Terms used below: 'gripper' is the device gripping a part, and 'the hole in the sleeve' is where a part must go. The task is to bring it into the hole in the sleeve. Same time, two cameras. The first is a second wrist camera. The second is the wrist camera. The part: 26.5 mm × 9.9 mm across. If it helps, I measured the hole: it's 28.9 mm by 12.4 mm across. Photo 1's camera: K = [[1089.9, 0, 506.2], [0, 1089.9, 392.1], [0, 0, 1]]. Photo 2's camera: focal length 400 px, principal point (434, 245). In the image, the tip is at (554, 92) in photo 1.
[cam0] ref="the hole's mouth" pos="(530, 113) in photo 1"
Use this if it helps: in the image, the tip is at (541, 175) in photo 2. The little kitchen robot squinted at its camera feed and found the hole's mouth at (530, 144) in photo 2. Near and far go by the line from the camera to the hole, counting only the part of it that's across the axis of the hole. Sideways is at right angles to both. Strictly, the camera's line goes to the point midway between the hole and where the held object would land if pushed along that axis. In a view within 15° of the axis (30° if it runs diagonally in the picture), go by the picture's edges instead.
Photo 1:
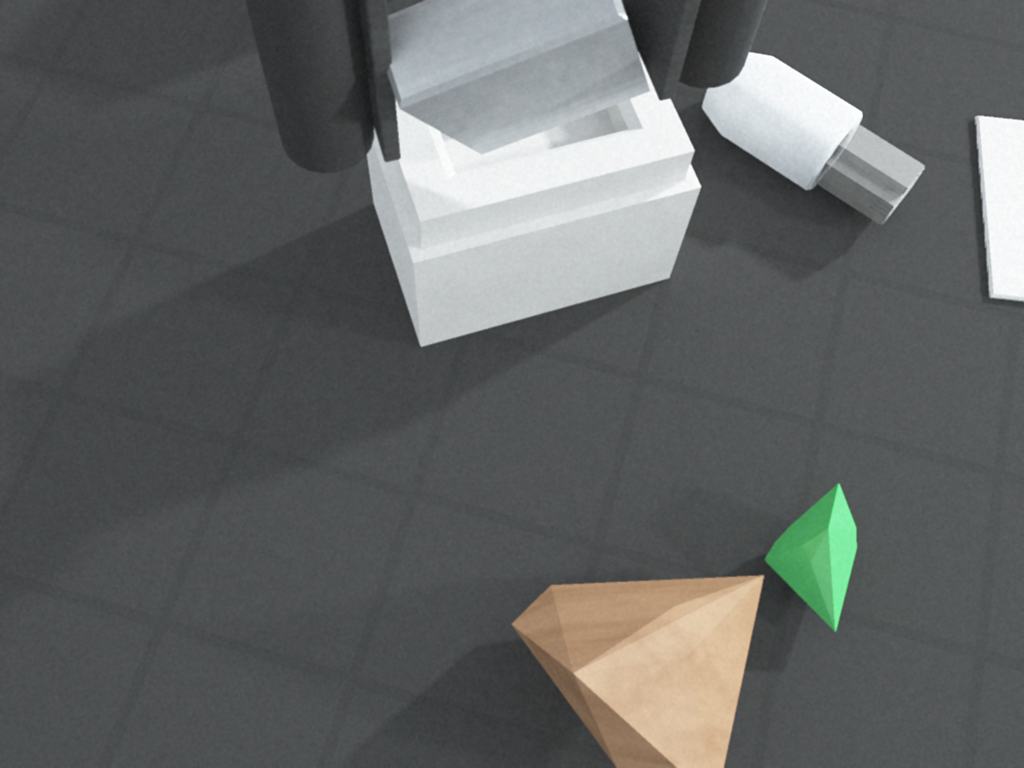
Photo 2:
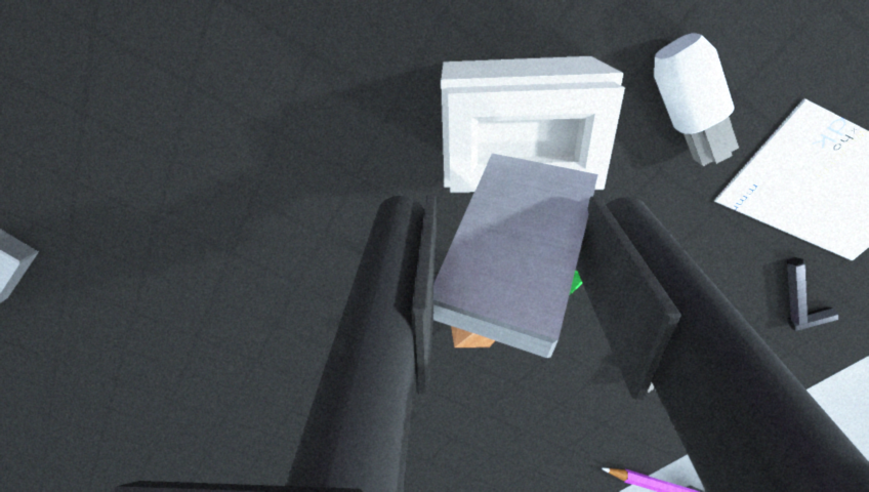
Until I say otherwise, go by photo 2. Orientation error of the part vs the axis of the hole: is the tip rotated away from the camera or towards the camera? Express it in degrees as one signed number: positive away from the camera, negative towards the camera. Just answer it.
-11

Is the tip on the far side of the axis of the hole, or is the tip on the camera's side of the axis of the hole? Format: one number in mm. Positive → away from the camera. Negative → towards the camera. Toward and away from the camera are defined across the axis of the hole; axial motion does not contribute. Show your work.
Photo 2: tip at (541, 175), hole at (530, 144)
Photo 1: tip at (554, 92), hole at (530, 113)
Let g be the gap along the axis, d the offset away from photo 2's camera, and s the offset to the right in photo 2
s ≈ -0.8 mm
In photo 2 it looks 8.3 mm out along the axis: 0.37 g + 0.93 d + 0.01 s = 8.3
In photo 1 it looks 3.4 mm out along the axis: 0.61 g - 0.5 d + 0.61 s = 3.4
Solving: g = 10.3 mm, d = 4.8 mm
So: 4.8

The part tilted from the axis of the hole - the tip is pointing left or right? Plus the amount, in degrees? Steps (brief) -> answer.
Tip at (541, 175)
30 mm back along its center line: (509, 270)
If it were straight, that would be at (569, 235)
The difference has a component of 71.9 px left
At about 4.87 px/mm, that's 71.9 / 4.87 = 14.8 mm
Its back end leans asin(14.8 / 30) = 30° that way, so its tip points right
So: 30° right

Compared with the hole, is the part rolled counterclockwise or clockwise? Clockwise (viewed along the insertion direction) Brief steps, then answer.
Across its tip, its midline runs from (494, 165) to (591, 185)
Matched to the hole, that would run from (494, 166) to (591, 184)
So it's rolled about 2° clockwise
So: clockwise

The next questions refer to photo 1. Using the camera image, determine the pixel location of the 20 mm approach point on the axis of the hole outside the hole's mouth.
(538, 24)

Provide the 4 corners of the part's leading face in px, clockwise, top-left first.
(467, 95), (626, 33), (644, 89), (485, 149)

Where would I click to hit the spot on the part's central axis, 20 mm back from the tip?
(532, 65)

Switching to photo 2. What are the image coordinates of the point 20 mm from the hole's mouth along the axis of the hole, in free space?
(544, 172)

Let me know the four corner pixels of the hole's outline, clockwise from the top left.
(478, 123), (587, 119), (580, 164), (477, 166)

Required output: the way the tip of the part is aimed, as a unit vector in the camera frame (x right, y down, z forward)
[0.37, -0.79, 0.48]

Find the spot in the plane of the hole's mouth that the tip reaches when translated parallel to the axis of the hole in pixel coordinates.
(534, 160)

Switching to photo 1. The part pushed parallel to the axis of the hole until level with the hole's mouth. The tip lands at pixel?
(550, 135)

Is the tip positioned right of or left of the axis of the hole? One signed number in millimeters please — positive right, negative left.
3.3

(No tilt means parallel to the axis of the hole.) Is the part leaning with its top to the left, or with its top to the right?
Top to the left

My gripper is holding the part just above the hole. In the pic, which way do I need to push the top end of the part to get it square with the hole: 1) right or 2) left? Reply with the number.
1
